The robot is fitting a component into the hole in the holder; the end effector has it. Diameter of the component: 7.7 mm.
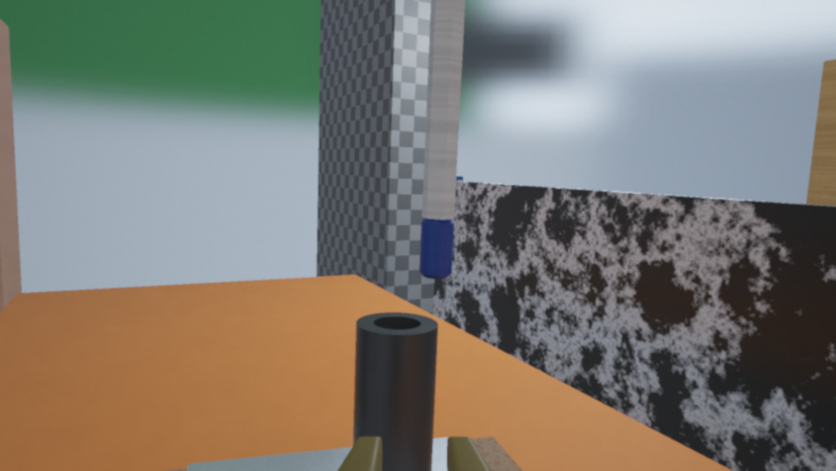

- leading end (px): x=435, y=276
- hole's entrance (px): x=397, y=322
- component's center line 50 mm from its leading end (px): x=445, y=55
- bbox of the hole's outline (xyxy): [373, 316, 420, 329]
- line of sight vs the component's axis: 77.7°
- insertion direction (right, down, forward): [-0.04, 0.99, 0.12]
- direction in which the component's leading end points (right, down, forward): [-0.04, 0.99, 0.15]
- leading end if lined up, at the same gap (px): x=398, y=277
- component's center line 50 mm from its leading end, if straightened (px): x=444, y=57

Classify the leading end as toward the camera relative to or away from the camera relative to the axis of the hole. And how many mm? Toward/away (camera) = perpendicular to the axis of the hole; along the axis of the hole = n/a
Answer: away, 3 mm

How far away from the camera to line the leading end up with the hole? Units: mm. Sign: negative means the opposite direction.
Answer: -3
